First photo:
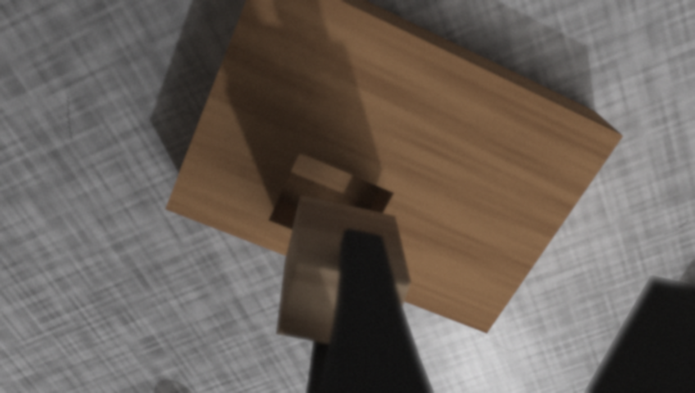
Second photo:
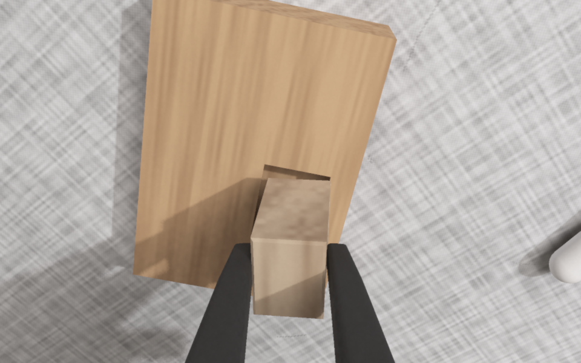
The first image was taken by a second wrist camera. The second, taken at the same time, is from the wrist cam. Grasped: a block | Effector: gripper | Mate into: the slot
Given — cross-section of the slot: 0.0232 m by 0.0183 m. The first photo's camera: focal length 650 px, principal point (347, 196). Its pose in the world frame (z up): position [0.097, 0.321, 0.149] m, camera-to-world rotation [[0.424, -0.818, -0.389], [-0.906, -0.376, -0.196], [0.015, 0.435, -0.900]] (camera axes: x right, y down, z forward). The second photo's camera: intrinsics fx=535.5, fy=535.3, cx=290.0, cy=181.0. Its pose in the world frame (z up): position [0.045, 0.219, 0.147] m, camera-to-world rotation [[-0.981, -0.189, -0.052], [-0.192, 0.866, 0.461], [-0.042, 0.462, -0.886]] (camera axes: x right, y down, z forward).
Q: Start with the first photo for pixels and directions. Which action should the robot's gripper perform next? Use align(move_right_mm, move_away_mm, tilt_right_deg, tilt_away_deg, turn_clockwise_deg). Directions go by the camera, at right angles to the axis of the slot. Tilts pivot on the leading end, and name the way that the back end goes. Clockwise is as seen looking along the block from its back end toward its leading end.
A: align(-2.0, -3.4, -1, 3, 11)
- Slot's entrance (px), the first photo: (330, 206)
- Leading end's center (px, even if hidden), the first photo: (339, 237)
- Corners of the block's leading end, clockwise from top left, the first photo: (302, 197), (391, 216), (373, 274), (288, 257)
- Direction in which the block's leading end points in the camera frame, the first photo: [-0.03, -0.39, 0.92]
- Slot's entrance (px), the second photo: (289, 206)
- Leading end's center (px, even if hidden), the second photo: (299, 213)
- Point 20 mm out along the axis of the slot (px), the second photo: (286, 247)
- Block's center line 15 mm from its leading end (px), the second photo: (293, 245)
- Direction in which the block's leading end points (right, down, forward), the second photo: [0.10, -0.46, 0.88]
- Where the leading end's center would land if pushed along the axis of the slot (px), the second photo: (299, 198)
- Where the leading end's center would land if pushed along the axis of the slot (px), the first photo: (339, 220)
